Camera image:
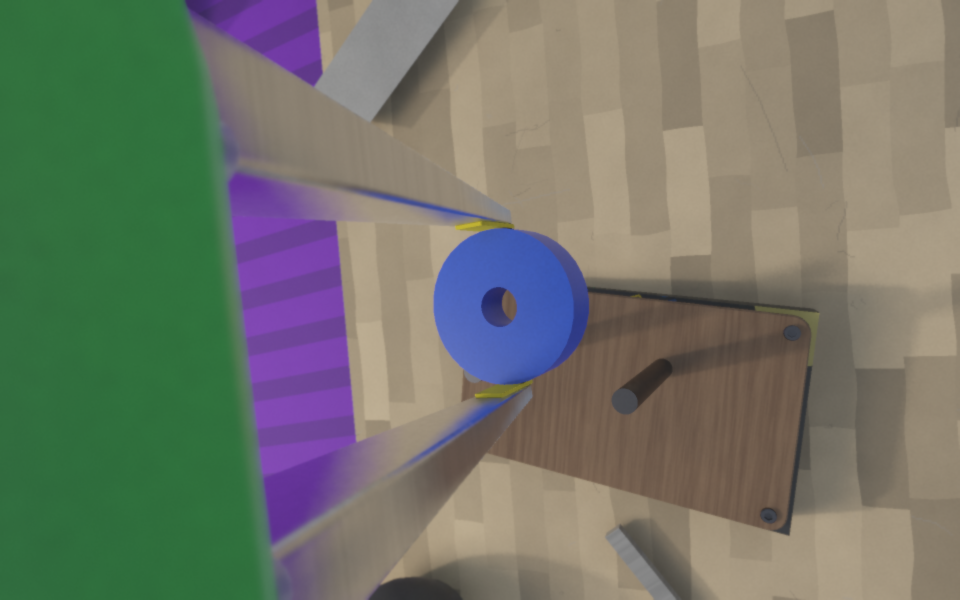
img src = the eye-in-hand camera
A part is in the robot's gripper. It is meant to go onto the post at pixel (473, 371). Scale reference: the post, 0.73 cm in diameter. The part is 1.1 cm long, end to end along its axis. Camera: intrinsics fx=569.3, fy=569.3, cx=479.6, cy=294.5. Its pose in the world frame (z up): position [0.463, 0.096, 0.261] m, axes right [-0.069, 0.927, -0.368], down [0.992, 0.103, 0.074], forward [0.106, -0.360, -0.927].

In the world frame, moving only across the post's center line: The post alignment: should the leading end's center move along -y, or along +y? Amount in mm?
-y, 26.5 mm
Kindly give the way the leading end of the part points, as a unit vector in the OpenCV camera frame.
[0.48, -0.06, 0.88]
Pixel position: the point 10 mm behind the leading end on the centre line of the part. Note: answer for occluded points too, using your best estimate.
(500, 306)
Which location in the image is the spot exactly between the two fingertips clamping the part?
(511, 304)
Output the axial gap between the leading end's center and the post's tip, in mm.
28.6 mm
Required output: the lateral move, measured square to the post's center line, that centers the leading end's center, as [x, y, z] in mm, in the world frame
[27.0, -26.5, -3.2]
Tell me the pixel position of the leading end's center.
(518, 303)
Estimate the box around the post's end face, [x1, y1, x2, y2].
[463, 360, 483, 382]
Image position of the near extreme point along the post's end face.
(483, 368)
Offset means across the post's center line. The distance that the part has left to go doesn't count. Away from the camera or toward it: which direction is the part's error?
Toward the camera.
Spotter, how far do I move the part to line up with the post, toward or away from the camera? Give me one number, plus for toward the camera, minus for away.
-35.1 mm
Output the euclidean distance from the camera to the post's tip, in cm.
18.2 cm
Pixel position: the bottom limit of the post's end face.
(476, 382)
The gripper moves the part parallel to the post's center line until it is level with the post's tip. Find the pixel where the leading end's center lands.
(560, 296)
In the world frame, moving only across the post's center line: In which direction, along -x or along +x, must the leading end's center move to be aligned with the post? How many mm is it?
+x, 27.0 mm
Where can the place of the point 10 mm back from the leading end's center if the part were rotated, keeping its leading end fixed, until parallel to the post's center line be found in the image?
(500, 306)
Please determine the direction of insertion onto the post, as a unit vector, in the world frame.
[0.00, 0.12, -0.99]
